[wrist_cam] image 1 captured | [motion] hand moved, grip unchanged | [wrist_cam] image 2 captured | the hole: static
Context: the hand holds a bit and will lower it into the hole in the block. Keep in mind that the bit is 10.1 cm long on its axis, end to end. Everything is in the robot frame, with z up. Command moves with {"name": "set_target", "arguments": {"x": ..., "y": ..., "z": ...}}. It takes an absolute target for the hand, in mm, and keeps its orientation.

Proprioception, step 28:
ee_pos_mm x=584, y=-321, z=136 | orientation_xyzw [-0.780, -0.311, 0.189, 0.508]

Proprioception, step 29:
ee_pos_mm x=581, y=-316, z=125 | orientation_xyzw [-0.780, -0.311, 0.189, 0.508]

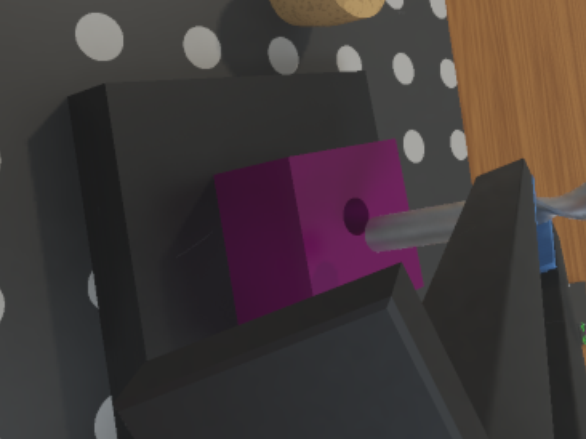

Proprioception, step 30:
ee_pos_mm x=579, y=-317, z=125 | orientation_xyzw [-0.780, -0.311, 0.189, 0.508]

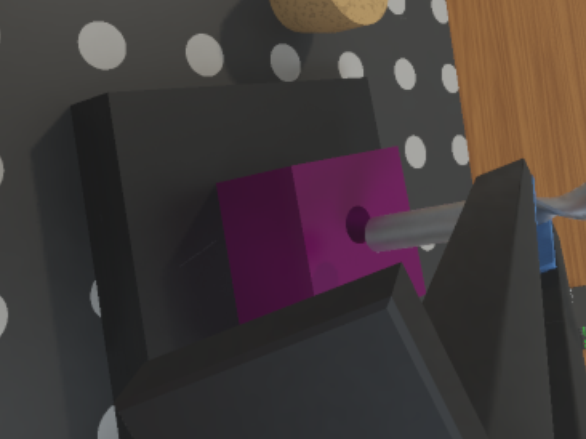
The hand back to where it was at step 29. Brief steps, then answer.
Now at x=579, y=-317, z=125
Move by x=2, y=1, z=0
x: 579 + 2 = 581
y: -317 + 1 = -316
z: 125 + 0 = 125
Final answer: {"name": "set_target", "arguments": {"x": 581, "y": -316, "z": 125}}
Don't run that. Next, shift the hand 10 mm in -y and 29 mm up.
{"name": "set_target", "arguments": {"x": 579, "y": -327, "z": 154}}
